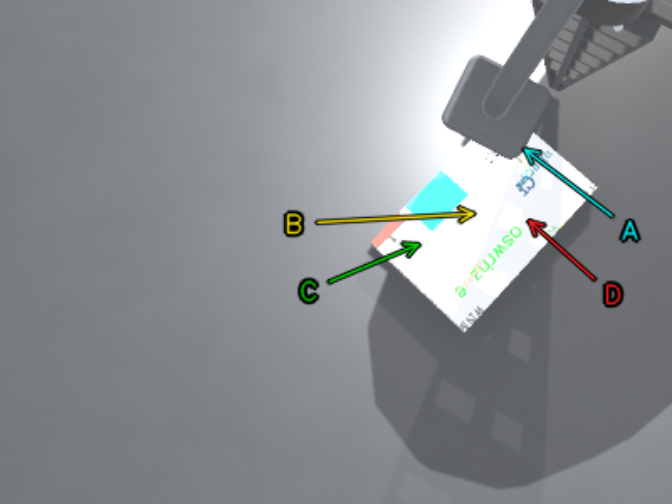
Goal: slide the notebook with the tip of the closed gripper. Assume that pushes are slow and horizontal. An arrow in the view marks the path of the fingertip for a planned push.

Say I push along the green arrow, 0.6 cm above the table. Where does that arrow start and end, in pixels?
From (329, 281) to (418, 244)

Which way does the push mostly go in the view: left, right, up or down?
right

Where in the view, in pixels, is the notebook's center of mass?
(484, 216)

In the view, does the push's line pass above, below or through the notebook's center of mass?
Through it

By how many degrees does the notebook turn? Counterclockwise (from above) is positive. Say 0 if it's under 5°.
0
